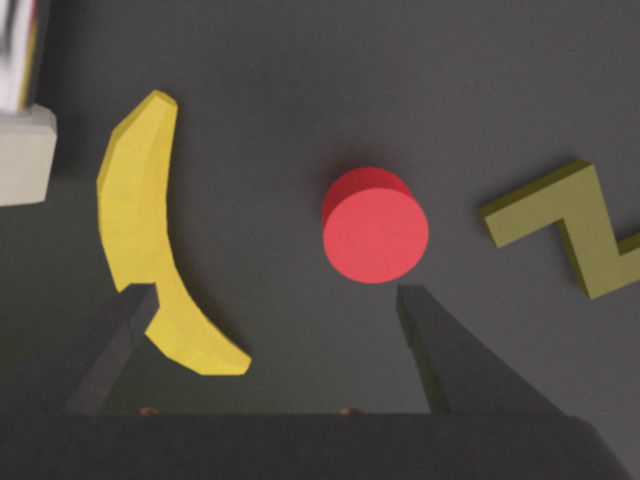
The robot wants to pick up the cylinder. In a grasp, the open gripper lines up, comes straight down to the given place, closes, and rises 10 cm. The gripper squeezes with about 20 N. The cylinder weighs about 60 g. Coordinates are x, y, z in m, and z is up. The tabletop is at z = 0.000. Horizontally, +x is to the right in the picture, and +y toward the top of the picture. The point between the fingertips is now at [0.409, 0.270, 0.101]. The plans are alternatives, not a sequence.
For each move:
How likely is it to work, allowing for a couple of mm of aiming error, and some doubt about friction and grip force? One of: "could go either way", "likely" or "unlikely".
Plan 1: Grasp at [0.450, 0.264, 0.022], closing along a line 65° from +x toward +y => likely
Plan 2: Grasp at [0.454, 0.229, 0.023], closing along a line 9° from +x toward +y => unlikely
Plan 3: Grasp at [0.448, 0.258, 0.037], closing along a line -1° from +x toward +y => unlikely
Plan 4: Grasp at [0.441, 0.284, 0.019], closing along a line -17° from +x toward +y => unlikely
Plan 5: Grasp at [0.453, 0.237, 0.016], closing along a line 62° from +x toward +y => unlikely
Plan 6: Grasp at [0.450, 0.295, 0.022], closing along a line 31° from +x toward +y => unlikely
